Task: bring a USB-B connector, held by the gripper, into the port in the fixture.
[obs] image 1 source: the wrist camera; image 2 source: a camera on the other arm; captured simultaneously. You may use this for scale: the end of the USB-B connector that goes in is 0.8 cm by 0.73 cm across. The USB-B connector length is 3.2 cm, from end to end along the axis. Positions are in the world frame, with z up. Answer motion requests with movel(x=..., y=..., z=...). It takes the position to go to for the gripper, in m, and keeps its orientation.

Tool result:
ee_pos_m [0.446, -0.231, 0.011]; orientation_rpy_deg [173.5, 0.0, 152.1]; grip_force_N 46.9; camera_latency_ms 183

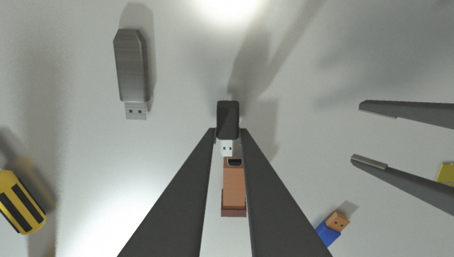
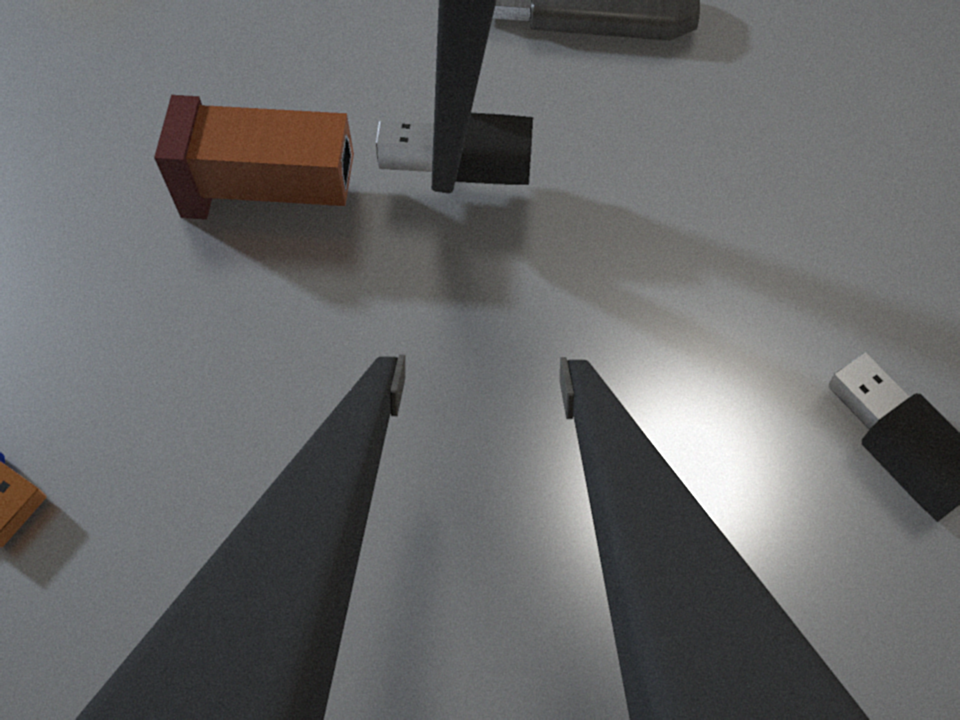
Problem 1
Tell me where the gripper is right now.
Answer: [0.446, -0.231, 0.011]
